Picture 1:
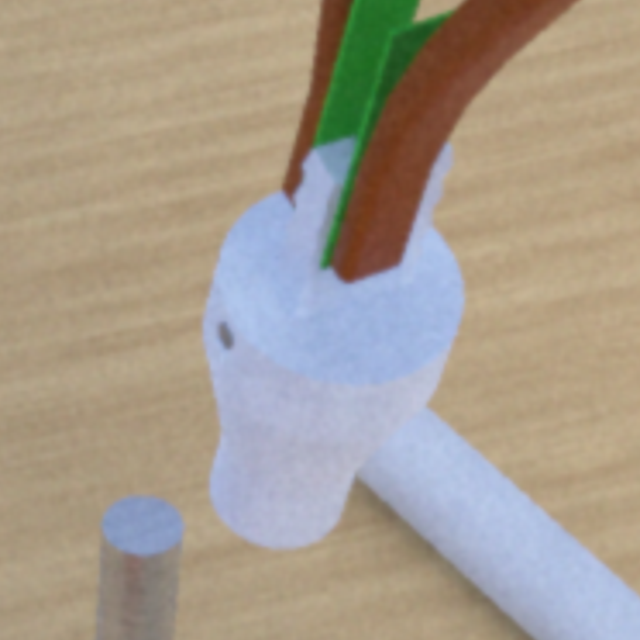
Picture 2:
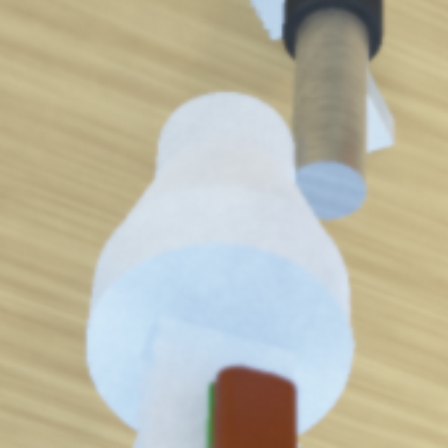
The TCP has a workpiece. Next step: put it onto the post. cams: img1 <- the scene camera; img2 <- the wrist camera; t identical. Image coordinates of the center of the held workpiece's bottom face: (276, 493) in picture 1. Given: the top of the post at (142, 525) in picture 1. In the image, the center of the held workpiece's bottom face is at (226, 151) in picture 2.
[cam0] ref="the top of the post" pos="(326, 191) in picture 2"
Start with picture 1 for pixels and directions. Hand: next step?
Tilt the workpiece's rear end 6 degrees left and 9 degrees away from the camera, pivoting on its leading end. Move the workpiece 15.6 mm left and 2.8 mm toward the camera. Then guide it straight on.
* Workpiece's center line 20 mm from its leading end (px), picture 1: (307, 392)
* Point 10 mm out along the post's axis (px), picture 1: (147, 465)
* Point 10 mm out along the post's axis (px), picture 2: (324, 247)
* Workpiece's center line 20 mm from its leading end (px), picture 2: (223, 245)
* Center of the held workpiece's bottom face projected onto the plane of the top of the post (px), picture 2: (228, 126)
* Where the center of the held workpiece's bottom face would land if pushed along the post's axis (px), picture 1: (273, 519)
